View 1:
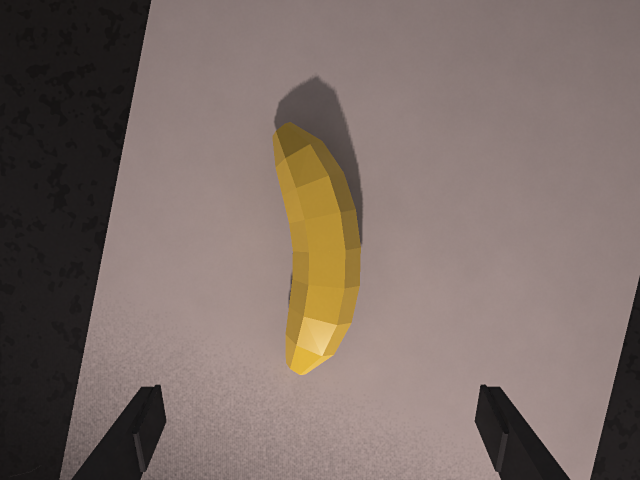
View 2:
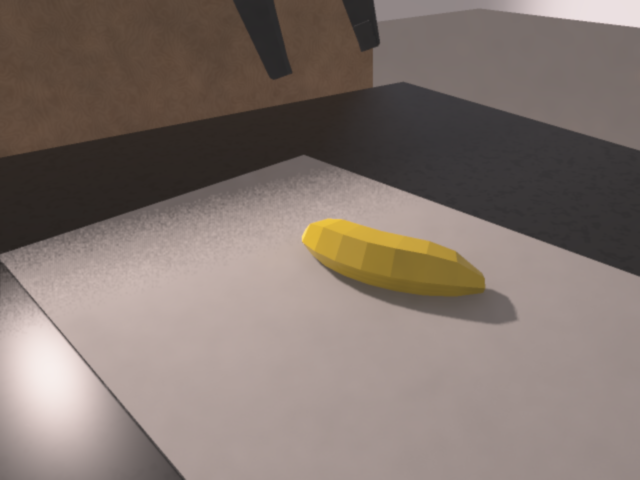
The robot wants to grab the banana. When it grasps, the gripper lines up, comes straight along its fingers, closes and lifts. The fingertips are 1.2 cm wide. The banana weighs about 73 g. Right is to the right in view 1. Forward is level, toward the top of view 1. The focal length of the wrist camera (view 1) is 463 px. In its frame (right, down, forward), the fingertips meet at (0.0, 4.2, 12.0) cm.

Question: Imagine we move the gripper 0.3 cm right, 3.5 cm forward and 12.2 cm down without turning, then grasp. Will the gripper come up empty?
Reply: No
